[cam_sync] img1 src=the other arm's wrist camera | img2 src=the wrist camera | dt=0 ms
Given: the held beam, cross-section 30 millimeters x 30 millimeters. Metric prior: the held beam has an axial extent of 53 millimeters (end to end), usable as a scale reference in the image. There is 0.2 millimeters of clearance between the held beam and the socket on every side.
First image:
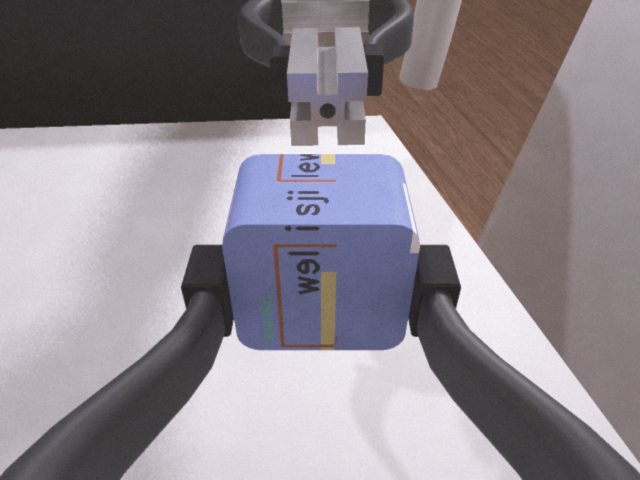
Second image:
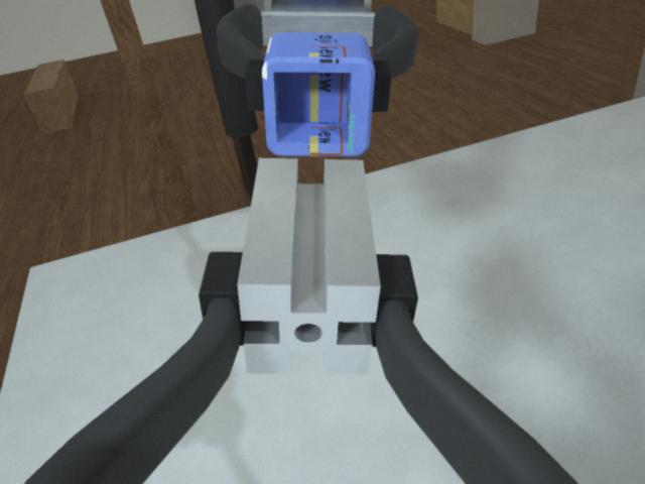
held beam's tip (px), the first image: (327, 111)
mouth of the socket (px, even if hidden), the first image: (329, 213)
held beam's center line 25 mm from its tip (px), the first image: (327, 85)
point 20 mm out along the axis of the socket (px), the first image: (328, 176)
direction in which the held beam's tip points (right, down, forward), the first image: [0.00, 0.65, -0.76]
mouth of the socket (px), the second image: (312, 109)
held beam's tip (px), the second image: (310, 202)
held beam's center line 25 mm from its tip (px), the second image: (309, 254)
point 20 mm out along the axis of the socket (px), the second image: (312, 131)
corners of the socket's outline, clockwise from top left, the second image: (273, 71), (351, 72), (348, 143), (276, 142)
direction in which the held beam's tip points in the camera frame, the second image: [-0.01, -0.64, 0.77]
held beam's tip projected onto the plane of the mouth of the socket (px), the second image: (312, 109)
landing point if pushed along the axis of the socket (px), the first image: (330, 213)
